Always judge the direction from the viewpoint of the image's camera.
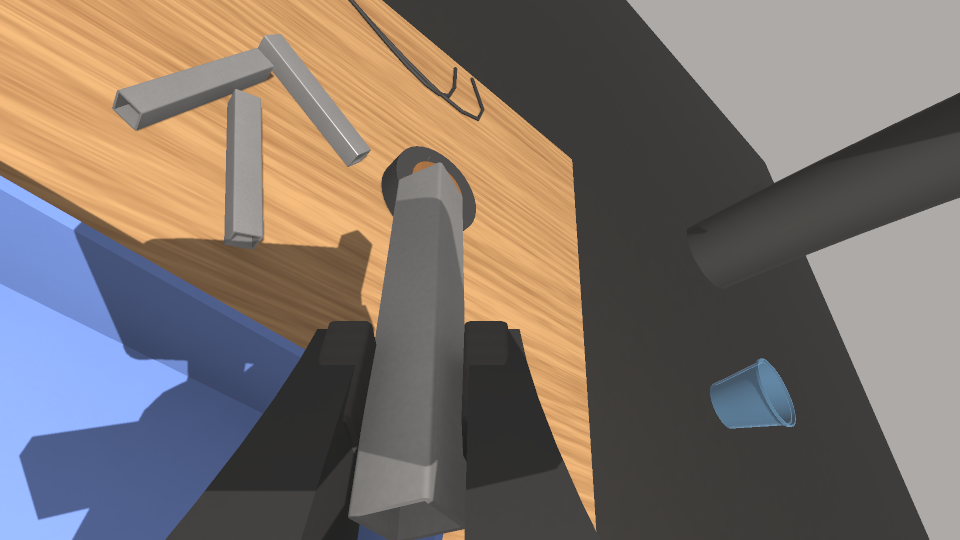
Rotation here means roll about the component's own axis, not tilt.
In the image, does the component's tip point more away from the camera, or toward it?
away
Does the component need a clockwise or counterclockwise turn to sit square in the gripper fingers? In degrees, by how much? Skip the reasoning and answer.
clockwise, 25.0 deg
